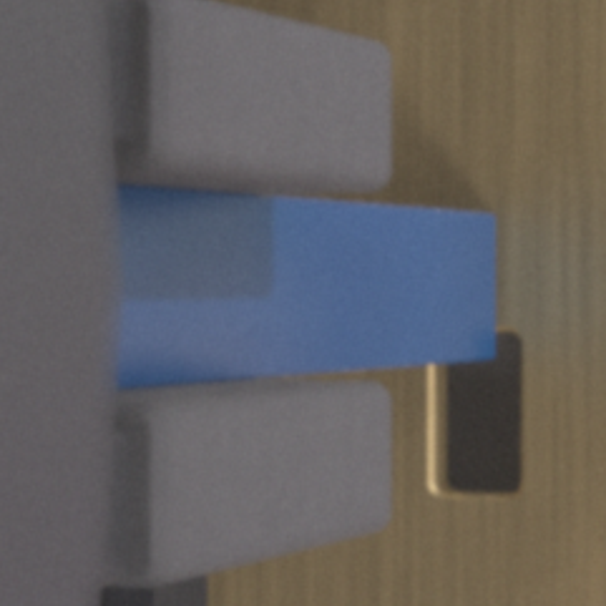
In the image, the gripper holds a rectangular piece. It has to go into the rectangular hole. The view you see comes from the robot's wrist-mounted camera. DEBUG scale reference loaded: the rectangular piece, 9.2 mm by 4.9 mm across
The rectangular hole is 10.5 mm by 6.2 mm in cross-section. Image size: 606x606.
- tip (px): (461, 286)
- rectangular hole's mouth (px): (475, 412)
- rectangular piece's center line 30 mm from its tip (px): (157, 286)
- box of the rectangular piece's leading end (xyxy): [426, 213, 496, 359]
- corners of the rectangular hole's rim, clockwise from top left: (431, 329), (519, 330), (519, 497), (431, 494)
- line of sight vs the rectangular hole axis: 28°
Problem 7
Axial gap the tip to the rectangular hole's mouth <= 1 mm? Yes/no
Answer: yes
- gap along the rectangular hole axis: 0 mm
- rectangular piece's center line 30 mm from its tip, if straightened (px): (158, 287)
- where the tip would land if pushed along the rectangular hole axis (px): (462, 286)
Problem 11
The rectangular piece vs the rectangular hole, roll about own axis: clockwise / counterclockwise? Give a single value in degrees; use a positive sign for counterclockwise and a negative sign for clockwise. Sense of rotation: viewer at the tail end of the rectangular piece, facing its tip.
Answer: 0
